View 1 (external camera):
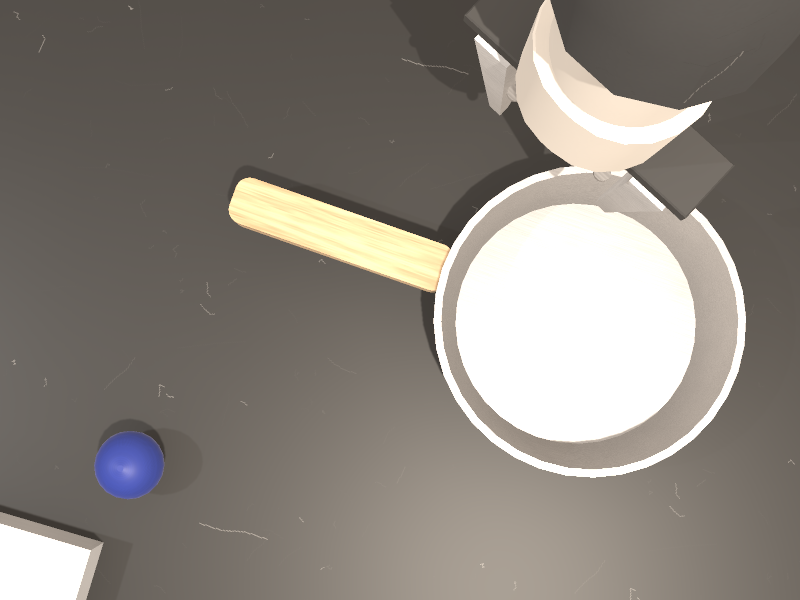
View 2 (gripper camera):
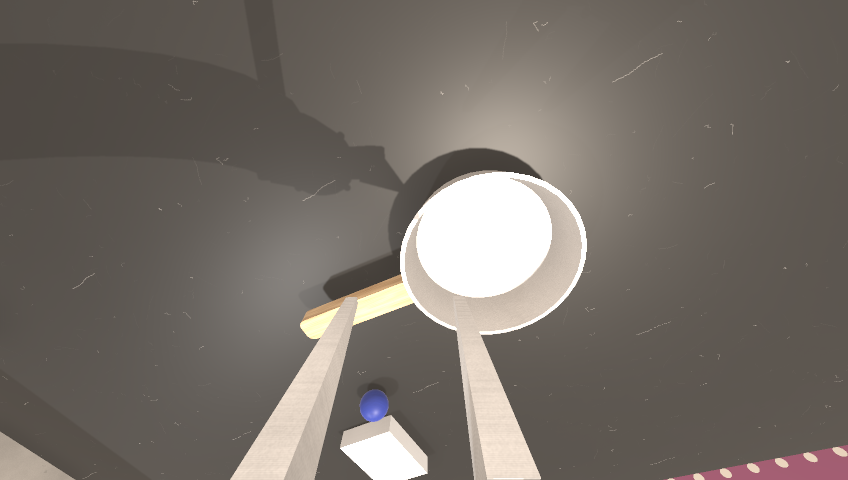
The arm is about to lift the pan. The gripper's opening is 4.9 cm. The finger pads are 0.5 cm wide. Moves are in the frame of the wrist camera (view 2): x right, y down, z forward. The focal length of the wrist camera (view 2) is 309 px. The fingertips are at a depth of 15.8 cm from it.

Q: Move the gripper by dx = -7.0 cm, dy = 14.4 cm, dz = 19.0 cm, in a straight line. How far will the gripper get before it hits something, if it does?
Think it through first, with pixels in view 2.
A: Path of the gripper's tip: (405, 299) to (353, 395)
Height above the table: 11.7 cm to 0.9 cm
After 23.8 cm, a finger hits the ball at (376, 396).
Answer: About 23.8 cm

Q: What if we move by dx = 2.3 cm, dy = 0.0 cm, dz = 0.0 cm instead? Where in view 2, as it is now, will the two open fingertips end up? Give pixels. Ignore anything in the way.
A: (402, 300) and (498, 299)

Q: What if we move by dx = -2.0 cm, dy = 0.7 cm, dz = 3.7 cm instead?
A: (338, 299) and (416, 298)

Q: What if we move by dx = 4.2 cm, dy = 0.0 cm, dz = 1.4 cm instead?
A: (437, 295) and (526, 294)

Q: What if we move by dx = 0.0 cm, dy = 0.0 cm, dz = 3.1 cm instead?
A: (368, 290) and (448, 289)

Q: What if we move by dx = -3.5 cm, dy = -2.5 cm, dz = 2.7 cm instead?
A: (308, 249) and (390, 248)

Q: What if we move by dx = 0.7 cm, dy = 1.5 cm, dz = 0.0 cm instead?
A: (370, 329) and (466, 328)

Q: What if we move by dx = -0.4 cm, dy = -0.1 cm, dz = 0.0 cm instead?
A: (349, 298) and (445, 298)

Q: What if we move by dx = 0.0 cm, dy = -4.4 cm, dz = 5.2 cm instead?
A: (373, 220) and (446, 219)
